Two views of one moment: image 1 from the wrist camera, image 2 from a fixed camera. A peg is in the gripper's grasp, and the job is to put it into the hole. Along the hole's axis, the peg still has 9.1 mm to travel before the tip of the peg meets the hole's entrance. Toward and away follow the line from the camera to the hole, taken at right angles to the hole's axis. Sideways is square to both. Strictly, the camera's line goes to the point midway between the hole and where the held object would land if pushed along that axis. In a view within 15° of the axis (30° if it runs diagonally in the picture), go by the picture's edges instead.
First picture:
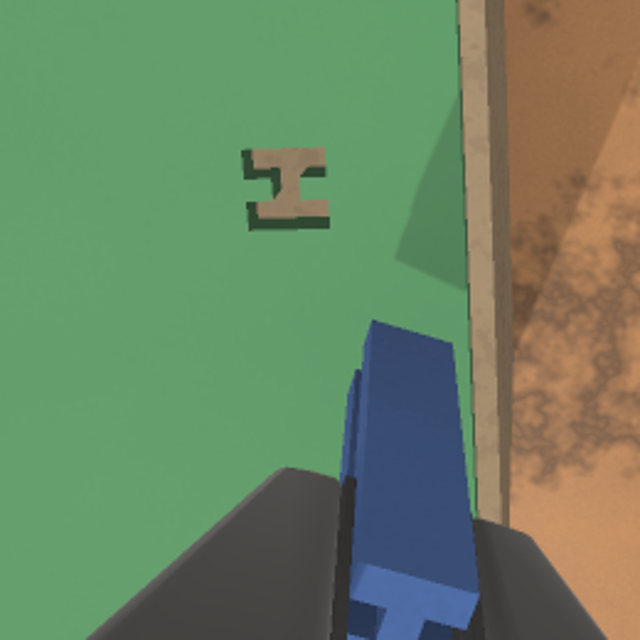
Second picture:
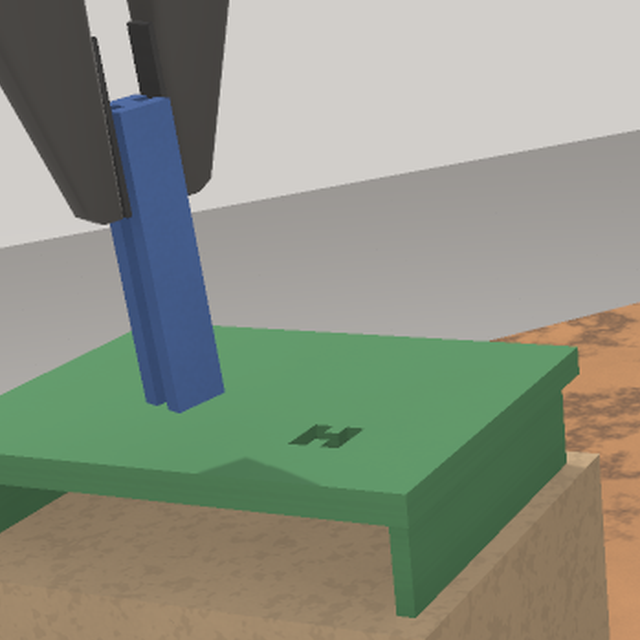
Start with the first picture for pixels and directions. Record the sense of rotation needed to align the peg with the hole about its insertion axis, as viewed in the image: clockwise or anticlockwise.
anticlockwise
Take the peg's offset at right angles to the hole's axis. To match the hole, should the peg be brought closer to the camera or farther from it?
Closer
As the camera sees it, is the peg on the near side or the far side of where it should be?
the far side
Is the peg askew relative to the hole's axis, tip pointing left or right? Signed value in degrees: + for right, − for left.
-5
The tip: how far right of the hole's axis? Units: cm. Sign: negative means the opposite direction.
1.78
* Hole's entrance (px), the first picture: (285, 189)
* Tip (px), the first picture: (399, 368)
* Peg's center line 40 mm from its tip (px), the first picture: (400, 589)
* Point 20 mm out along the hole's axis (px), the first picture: (245, 244)
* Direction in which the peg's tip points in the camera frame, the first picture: [0.00, -0.34, 0.94]
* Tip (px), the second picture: (185, 397)
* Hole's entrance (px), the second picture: (326, 436)
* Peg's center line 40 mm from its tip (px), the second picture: (134, 136)
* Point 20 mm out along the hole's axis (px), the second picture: (314, 309)
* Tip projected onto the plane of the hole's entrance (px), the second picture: (192, 455)
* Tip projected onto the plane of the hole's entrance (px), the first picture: (407, 336)
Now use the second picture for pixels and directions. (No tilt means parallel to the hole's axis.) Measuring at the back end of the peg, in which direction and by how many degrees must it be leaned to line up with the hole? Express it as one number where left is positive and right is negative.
-4°
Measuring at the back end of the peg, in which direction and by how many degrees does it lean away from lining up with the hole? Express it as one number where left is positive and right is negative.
+4°
